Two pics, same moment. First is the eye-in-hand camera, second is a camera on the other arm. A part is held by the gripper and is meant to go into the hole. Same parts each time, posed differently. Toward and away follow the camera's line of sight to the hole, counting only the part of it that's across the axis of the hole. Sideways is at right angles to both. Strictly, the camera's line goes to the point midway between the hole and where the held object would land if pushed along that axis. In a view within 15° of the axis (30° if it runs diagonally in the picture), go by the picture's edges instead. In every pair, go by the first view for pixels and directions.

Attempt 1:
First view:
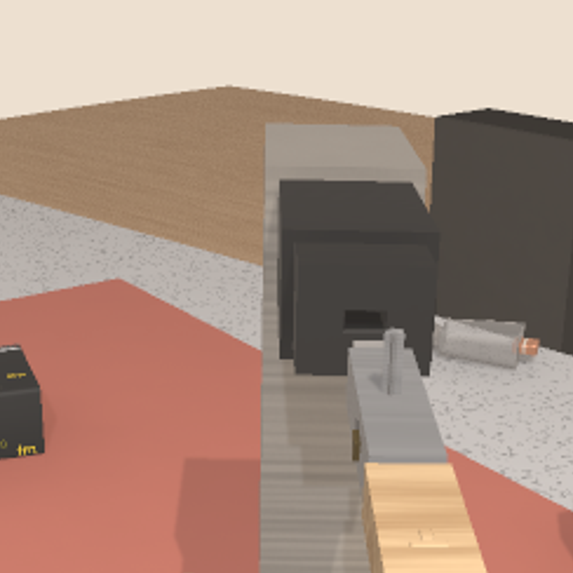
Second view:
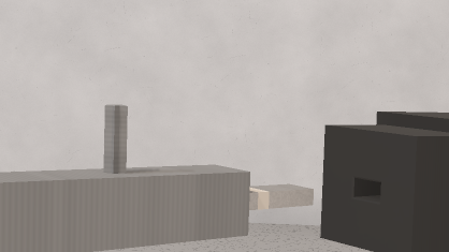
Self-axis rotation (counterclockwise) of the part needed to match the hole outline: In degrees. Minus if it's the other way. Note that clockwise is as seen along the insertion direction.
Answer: 0

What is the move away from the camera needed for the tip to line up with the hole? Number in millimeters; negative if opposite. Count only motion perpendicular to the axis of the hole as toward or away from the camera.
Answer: 0.0
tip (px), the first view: (371, 347)

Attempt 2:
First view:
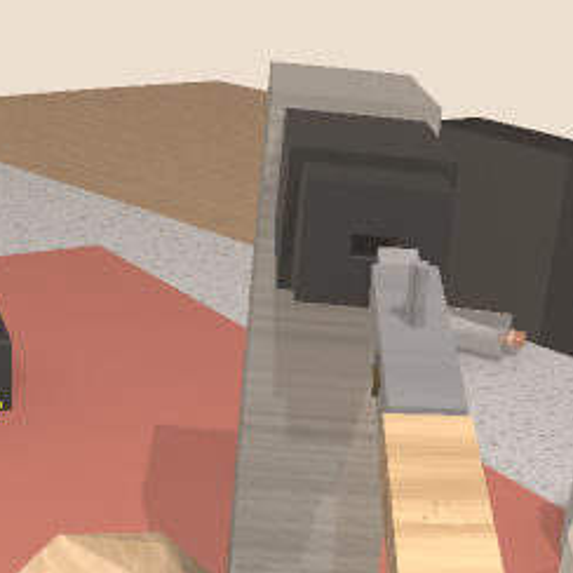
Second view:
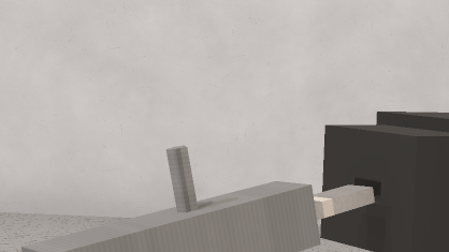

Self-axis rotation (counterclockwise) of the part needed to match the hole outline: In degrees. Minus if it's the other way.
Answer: -4

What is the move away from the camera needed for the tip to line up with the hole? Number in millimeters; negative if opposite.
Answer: -1.1
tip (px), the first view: (396, 255)
